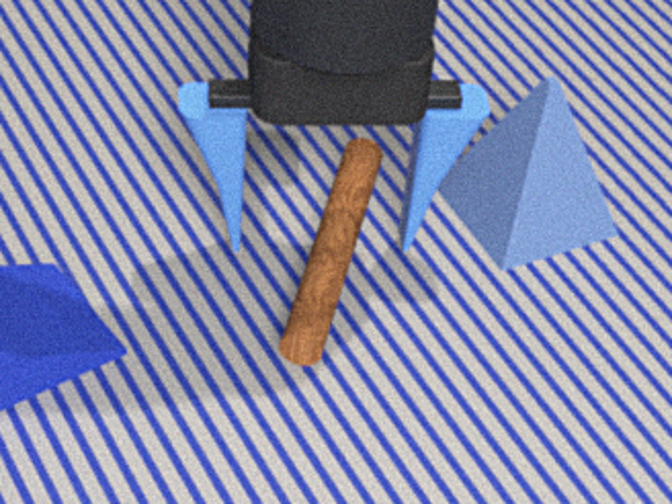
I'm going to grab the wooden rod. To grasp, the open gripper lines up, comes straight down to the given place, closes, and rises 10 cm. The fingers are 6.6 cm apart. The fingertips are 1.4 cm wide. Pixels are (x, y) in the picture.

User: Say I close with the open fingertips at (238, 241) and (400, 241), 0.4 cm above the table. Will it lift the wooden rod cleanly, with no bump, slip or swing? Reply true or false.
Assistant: true
